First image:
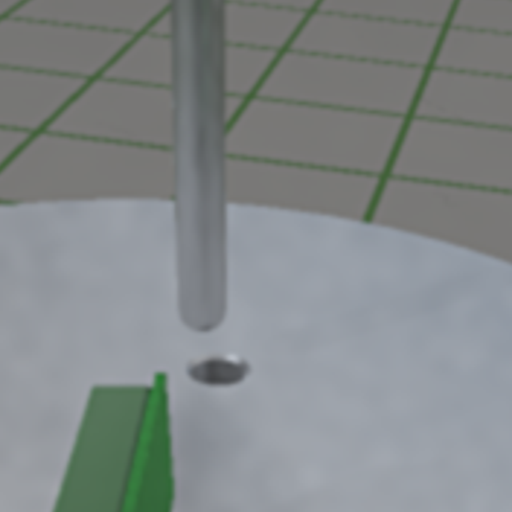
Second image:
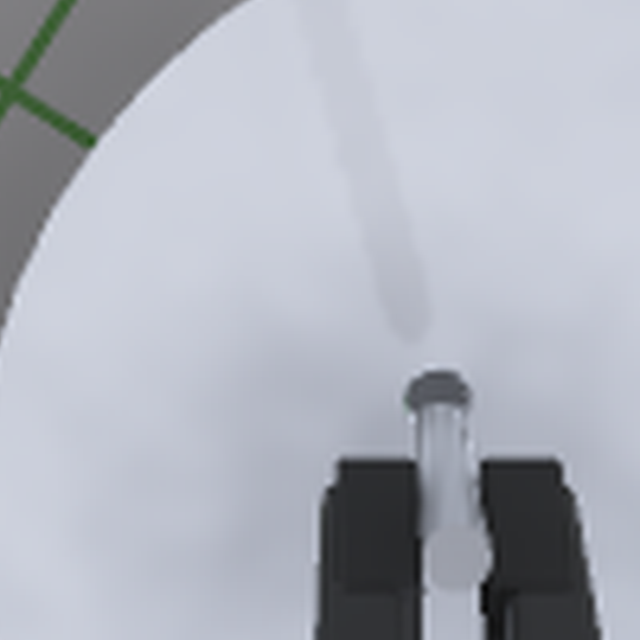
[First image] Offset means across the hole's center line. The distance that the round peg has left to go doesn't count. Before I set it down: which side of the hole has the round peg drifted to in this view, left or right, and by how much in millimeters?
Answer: Left, 1.5 millimeters
